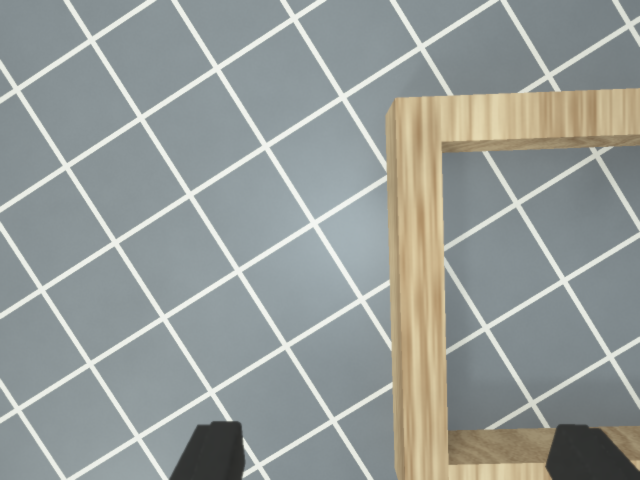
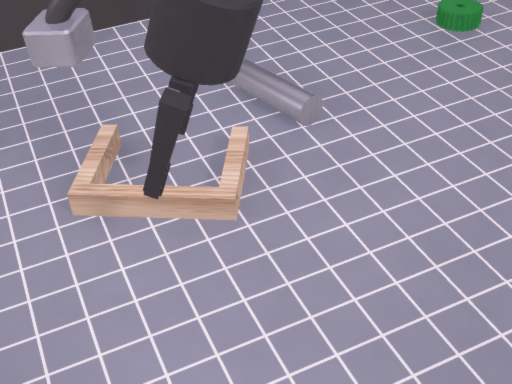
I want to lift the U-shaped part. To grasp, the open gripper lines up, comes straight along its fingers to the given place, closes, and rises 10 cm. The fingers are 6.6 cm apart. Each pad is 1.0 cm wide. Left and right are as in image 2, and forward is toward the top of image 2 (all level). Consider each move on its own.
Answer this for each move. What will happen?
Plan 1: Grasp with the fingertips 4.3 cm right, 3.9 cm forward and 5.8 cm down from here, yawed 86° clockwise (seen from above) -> It's held firmly, and lifts cleanly.
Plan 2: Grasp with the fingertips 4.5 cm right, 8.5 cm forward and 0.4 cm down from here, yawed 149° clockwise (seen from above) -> The fingers miss it, and close on air.
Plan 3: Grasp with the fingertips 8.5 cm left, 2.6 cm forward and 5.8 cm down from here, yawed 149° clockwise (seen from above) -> It slips out as the fingers close.
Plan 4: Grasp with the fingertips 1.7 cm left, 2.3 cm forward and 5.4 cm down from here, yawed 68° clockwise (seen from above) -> A finger hits the U-shaped part on the way in.
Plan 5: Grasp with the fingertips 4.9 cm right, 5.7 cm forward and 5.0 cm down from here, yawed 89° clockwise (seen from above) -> It's held firmly, and lifts cleanly.
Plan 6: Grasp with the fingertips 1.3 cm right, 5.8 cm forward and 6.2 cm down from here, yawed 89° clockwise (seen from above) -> A finger hits the U-shaped part on the way in.
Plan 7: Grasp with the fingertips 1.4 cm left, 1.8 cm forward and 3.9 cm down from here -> The fingers miss it, and close on air.
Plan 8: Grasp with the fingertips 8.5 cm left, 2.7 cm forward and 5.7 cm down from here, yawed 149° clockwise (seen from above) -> It slips out as the fingers close.
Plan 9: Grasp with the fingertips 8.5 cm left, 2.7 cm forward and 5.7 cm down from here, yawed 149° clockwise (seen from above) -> It slips out as the fingers close.
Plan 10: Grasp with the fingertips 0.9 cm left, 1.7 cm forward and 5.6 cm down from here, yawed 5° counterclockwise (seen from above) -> It's held firmly, and lifts cleanly.
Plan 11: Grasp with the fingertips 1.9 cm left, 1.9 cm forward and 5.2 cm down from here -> It's held firmly, and lifts cleanly.
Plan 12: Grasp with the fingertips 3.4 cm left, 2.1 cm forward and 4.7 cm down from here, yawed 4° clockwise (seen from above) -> It's held firmly, and lifts cleanly.
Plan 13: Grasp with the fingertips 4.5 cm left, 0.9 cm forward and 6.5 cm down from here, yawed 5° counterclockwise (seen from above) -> A finger hits the table on the way in.
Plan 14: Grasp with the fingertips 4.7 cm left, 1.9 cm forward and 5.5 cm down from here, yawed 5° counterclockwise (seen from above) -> It's held firmly, and lifts cleanly.
